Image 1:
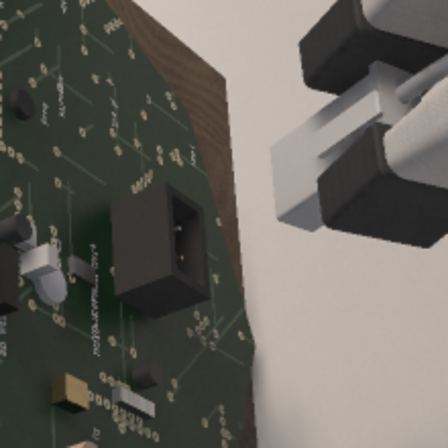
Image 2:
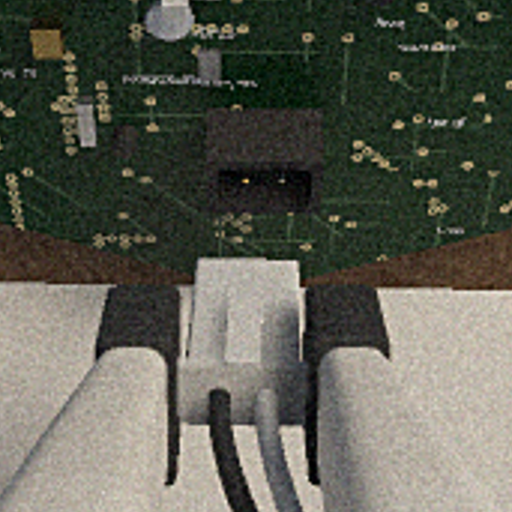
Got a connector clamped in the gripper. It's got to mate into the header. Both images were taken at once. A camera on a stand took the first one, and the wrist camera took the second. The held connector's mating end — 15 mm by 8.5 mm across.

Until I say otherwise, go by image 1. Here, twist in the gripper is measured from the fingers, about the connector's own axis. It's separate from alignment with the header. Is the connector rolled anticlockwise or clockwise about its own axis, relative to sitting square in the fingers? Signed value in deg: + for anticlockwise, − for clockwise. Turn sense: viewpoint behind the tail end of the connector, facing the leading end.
0

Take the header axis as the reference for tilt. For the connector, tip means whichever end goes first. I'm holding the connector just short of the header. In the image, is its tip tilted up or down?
Down

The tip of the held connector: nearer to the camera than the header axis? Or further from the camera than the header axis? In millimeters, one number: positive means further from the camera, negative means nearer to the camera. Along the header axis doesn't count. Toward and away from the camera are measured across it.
-7

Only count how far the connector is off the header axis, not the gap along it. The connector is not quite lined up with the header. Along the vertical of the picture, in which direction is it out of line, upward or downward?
Upward

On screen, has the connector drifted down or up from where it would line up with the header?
Up

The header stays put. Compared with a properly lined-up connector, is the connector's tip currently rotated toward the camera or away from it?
The tip is rotated 17° away from the camera.

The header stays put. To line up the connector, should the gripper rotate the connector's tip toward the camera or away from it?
Rotate the tip 17° toward the camera.
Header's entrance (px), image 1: (188, 240)
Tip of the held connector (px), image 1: (291, 189)
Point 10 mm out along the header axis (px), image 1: (234, 222)
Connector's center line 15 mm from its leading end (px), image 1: (349, 149)
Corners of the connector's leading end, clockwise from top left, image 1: (268, 144), (306, 158), (314, 234), (275, 221)
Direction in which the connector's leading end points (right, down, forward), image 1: [-0.60, 0.39, 0.70]
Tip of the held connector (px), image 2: (247, 283)
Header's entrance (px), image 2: (264, 188)
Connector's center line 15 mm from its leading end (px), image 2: (244, 339)
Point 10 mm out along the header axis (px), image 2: (263, 234)
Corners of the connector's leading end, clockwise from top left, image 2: (196, 257), (298, 259), (297, 308), (196, 306)
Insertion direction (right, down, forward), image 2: [0.02, -0.71, 0.70]
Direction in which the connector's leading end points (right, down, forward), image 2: [0.03, -0.43, 0.90]
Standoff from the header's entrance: 26 mm
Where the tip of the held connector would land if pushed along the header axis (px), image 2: (249, 157)
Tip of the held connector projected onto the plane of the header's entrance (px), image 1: (166, 237)

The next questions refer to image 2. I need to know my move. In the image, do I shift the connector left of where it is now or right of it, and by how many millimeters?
Right of it, 2 mm

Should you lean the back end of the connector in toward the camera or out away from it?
away

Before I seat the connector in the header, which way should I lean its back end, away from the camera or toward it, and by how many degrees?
Away from the camera, by 20 degrees.
